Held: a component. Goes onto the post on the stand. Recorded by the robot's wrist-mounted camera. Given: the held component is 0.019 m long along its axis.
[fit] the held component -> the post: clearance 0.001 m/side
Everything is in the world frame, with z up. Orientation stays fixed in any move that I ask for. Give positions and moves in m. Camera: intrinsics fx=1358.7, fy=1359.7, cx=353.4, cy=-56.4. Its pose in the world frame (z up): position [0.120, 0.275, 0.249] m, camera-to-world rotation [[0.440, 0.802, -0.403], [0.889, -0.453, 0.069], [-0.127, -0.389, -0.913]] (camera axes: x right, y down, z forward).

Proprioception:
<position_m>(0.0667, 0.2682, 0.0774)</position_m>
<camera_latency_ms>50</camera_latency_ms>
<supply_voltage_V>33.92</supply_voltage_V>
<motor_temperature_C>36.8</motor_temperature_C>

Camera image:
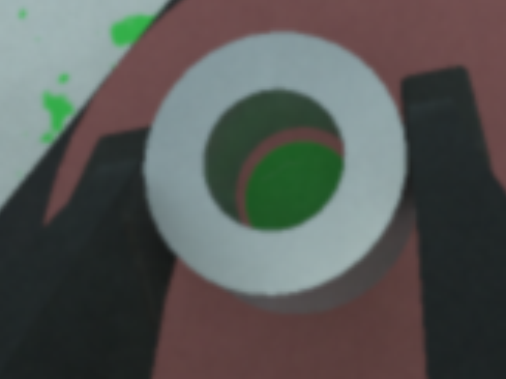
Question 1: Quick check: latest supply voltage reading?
33.92 V
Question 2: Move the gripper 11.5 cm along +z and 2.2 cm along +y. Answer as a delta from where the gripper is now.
(0.0000, 0.0220, 0.1150)
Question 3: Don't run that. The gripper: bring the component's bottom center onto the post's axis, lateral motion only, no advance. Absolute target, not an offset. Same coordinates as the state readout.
(0.0668, 0.2679, 0.0774)
